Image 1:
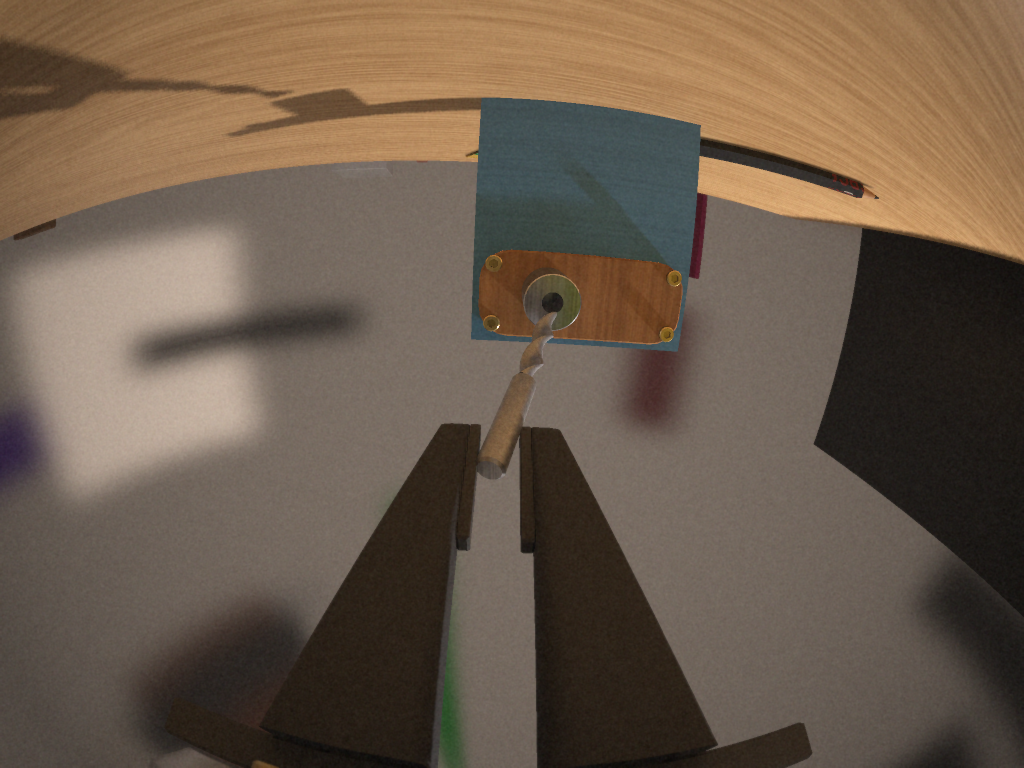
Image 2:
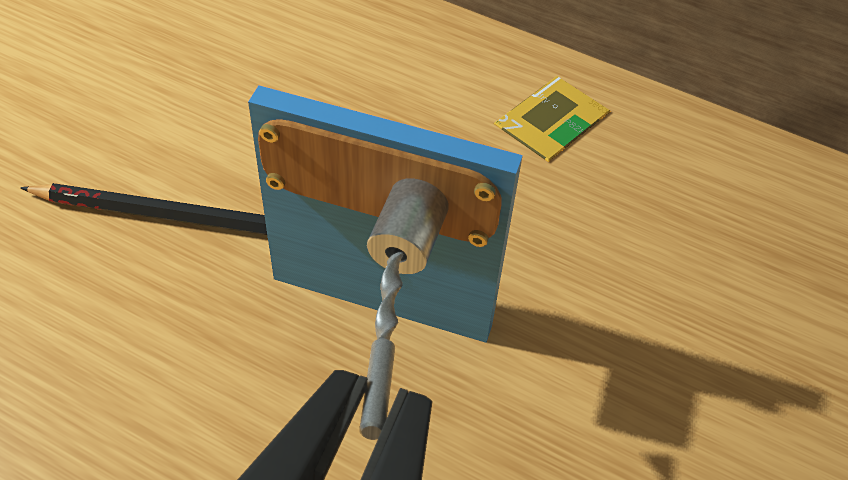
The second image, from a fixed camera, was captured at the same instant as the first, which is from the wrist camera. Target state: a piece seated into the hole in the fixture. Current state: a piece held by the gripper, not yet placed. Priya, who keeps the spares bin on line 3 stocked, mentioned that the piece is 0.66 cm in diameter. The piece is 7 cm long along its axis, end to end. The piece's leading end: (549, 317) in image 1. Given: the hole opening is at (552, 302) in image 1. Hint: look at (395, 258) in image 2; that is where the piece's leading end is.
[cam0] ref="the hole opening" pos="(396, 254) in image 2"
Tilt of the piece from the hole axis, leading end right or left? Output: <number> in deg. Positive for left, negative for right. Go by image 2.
+10
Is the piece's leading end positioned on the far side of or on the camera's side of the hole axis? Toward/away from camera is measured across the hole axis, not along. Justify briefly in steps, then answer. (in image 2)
Leading end at (395, 258), hole at (396, 254)
Gap along the axis ≈ 4.5 mm
Pushed straight in, it lands at (399, 247)
Its miss has a component of 8.2 px towards the camera
Scale that way ≈ 1.82 px/mm
Offset = 8.2 / 1.82 = 4.5 mm
=> camera's side
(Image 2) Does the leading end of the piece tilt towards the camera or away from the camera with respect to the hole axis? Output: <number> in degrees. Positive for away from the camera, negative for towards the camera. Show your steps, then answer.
If it were straight, the piece would be seen about 56° from end-on
It's seen about 39° from end-on
Its tail end leans 56 - 39 = 17° towards the camera, so its leading end points away from the camera
=> +17
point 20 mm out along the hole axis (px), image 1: (559, 315)
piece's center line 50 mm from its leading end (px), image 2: (379, 375)
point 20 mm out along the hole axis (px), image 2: (374, 304)
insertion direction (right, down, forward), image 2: [0.31, -0.75, 0.59]
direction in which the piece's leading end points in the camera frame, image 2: [0.06, -0.61, 0.79]
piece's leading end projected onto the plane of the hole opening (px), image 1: (548, 315)
